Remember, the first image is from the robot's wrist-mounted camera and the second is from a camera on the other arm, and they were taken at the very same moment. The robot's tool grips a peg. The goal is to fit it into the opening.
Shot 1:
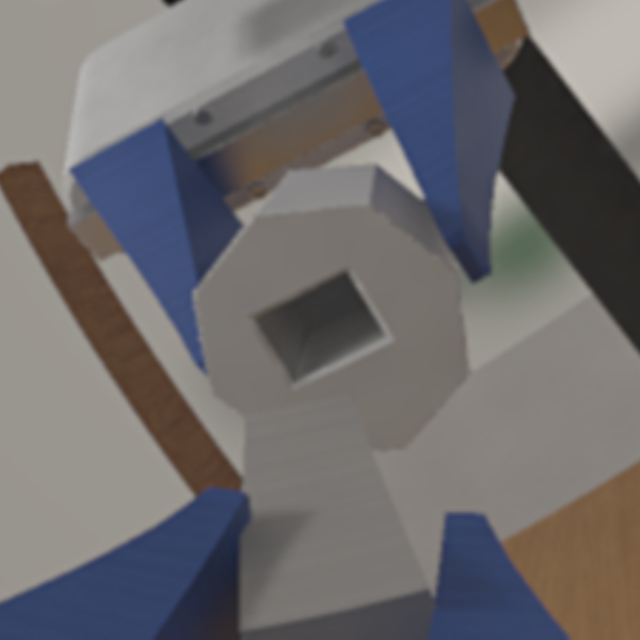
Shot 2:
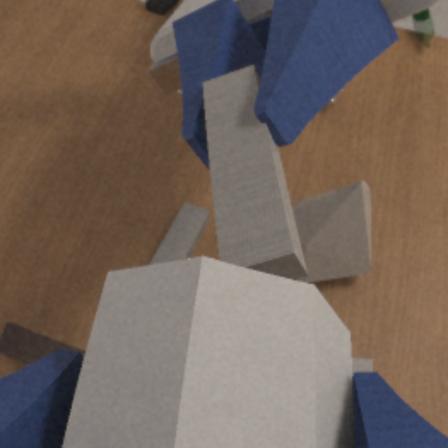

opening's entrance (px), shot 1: x=319, y=329
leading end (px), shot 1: x=306, y=437
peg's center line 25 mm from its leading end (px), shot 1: x=317, y=497
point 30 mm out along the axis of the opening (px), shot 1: x=300, y=402
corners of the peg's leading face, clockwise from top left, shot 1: x=245, y=415, x=349, y=393, x=367, y=457, x=264, y=480
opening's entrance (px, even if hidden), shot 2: x=223, y=323
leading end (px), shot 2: x=265, y=275
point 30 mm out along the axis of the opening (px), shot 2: x=237, y=202
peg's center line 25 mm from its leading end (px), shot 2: x=250, y=188
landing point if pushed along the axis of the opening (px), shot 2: x=261, y=347
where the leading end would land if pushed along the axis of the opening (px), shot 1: x=316, y=392
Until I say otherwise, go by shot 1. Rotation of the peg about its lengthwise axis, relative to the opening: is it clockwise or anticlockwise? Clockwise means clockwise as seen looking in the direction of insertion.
clockwise
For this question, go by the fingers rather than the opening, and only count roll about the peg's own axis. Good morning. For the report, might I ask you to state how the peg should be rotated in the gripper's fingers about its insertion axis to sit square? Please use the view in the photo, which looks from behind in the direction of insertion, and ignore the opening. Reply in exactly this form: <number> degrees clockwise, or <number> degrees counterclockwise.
15 degrees clockwise
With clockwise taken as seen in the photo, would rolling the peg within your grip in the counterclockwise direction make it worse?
Yes
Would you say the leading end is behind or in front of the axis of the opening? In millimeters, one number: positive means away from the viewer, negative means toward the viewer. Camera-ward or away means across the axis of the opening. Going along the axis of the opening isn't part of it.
+11
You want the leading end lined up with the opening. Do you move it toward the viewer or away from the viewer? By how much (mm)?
11 mm toward
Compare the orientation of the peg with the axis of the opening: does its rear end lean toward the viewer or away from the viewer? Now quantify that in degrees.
10° toward
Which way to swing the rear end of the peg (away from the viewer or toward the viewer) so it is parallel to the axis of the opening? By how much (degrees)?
10° away
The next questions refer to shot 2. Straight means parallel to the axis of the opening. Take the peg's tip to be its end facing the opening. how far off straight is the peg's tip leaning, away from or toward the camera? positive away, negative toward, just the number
+2°
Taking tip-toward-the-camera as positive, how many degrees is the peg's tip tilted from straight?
-2 degrees
